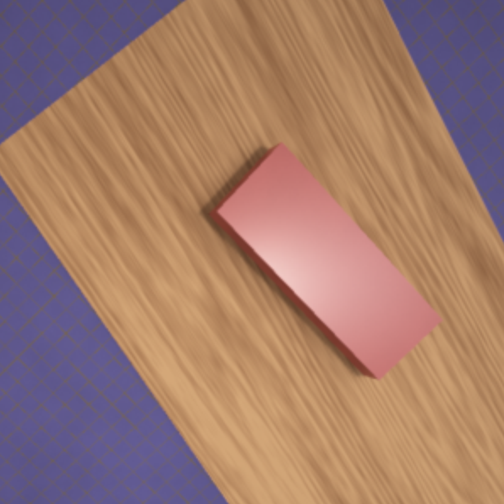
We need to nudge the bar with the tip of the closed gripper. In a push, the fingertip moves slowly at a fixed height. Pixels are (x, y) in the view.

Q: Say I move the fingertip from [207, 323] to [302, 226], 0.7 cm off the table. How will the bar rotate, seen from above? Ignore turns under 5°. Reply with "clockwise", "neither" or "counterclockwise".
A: clockwise
